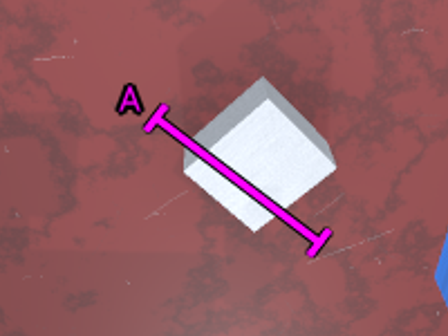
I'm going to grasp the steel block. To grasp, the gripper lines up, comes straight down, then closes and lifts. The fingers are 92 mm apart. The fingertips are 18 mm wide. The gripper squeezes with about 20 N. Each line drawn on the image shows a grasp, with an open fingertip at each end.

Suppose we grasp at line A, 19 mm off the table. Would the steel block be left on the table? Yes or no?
No
